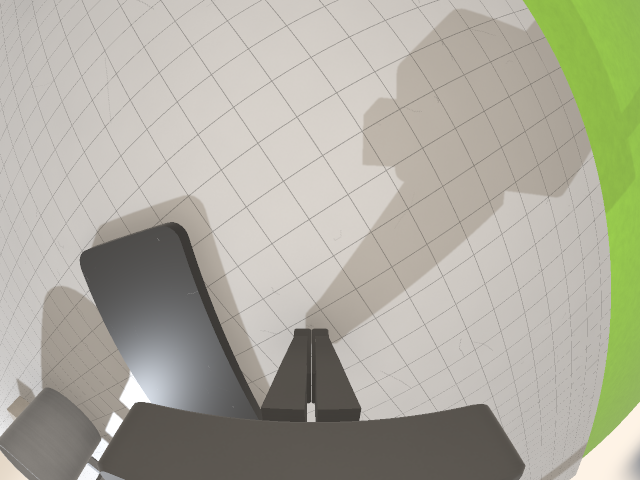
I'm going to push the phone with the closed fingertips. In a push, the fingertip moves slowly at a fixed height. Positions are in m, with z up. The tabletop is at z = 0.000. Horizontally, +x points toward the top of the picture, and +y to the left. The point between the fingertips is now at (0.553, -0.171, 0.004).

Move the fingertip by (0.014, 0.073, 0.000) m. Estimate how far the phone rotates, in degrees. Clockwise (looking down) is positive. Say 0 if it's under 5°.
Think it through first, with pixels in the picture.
The push goes from (311, 343) to (162, 311).
In the picture, it goes mostly left.
The center of mass is at (175, 361).
The push's line passes above the center of mass.
Pushing left, above the center of mass, turns it counterclockwise.
Answer: -26

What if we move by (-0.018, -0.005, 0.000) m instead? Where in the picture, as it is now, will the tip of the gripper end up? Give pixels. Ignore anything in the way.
(321, 371)

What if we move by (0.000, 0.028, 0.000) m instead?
(253, 342)

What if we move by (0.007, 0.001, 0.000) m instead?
(309, 331)
